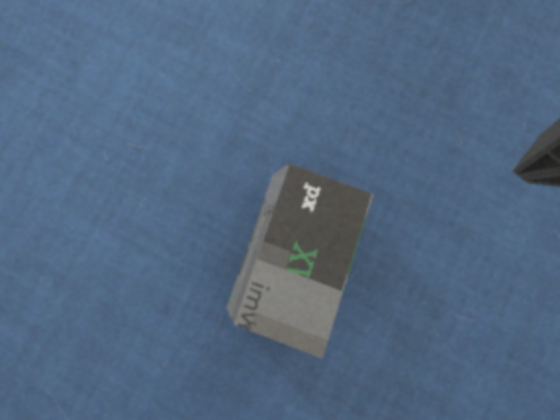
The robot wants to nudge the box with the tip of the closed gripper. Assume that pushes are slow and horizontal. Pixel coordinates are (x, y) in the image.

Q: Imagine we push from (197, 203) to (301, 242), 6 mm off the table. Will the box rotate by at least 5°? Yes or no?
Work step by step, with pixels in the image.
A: In the image, it goes mostly right.
The center of mass is at (294, 255). Projected to the push's height, it's at (287, 253).
The push's line passes above the center of mass.
Pushing right, above the center of mass, turns it clockwise.
Answer: Yes
